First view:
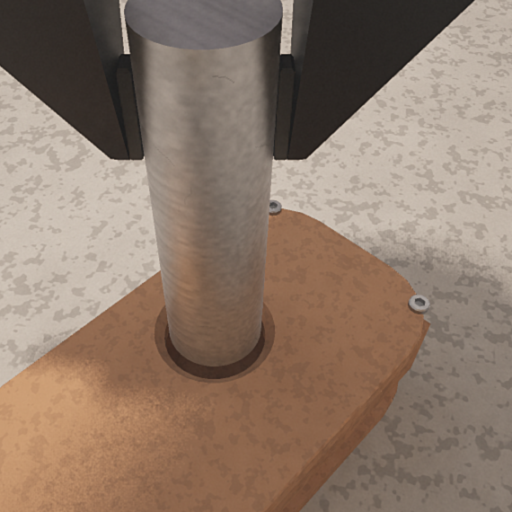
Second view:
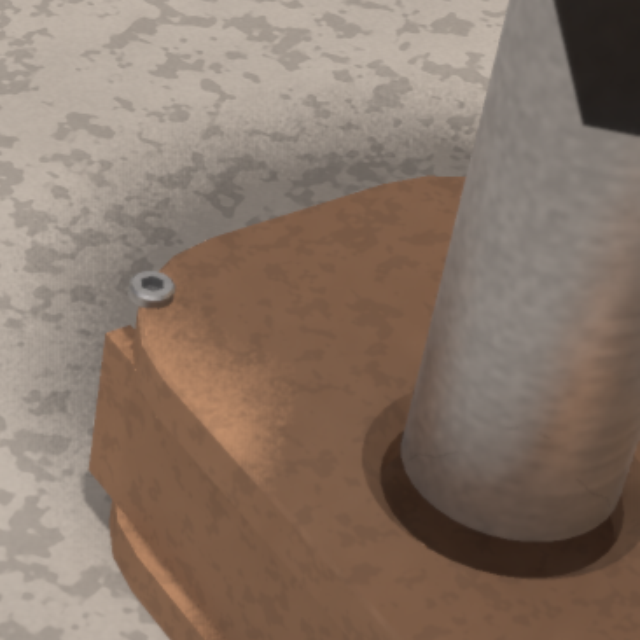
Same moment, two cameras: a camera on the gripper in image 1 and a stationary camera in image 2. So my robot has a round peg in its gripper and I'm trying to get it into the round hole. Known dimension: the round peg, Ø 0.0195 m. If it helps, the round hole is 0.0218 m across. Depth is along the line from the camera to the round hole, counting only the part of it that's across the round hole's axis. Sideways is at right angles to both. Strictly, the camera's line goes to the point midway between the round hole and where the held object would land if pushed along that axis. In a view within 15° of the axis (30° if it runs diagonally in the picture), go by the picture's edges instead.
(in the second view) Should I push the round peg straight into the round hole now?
Yes. It's lined up and straight, so push it straight in.
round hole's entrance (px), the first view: (214, 329)
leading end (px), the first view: (215, 326)
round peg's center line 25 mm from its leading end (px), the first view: (212, 247)
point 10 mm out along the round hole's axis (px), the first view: (213, 301)
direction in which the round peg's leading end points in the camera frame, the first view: [0.00, 0.64, 0.77]
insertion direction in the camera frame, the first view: [0.00, 0.64, 0.77]
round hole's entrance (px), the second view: (505, 475)
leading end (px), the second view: (510, 464)
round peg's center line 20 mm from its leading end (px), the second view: (558, 296)
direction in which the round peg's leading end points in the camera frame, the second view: [0.00, 0.77, 0.64]
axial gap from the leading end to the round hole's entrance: 1.4 mm
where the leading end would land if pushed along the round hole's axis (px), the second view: (507, 475)
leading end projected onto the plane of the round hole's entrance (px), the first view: (215, 329)

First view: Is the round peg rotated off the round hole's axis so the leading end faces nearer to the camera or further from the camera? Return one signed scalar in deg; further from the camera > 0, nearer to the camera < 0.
0
